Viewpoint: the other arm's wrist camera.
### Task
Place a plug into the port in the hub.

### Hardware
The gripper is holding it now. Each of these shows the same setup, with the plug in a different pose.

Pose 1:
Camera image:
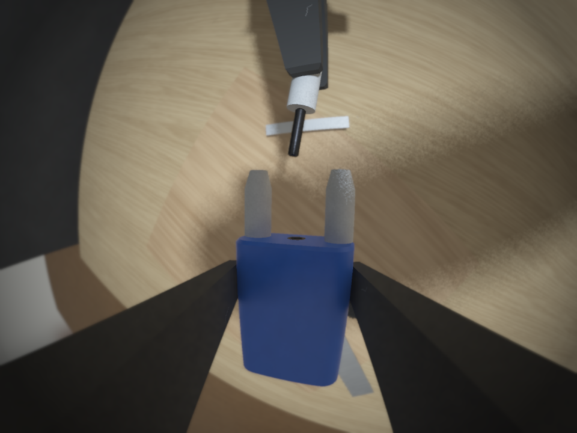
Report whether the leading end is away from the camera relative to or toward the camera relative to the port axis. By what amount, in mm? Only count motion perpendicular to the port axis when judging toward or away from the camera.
4.0 mm toward

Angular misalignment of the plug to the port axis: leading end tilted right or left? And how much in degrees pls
9° left

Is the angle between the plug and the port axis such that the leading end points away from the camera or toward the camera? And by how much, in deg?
2° away
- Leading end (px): (292, 156)
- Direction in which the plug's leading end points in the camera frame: [-0.17, 0.98, 0.13]

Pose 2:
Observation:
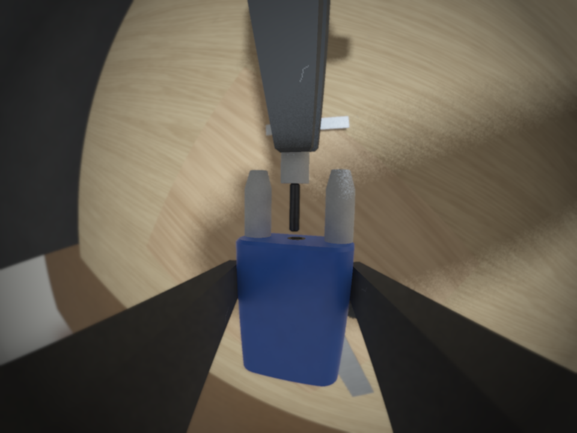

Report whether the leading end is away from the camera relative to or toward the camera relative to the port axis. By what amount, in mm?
0.7 mm away

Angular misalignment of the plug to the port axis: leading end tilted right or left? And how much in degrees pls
0°

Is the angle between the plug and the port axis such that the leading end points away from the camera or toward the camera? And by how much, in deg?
2° away
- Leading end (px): (294, 231)
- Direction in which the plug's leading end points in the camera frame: [-0.01, 0.99, 0.12]

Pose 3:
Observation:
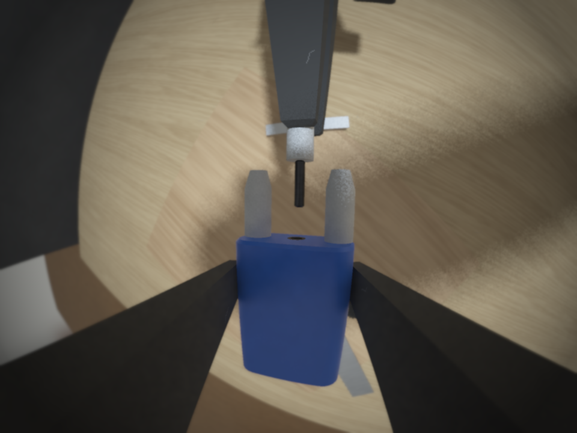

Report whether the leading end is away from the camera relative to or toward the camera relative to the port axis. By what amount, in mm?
2.7 mm away

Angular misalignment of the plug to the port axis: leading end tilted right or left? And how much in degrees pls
0°

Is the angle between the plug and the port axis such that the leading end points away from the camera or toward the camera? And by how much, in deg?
0°
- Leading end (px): (299, 207)
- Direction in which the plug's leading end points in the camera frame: [-0.02, 1.00, 0.09]
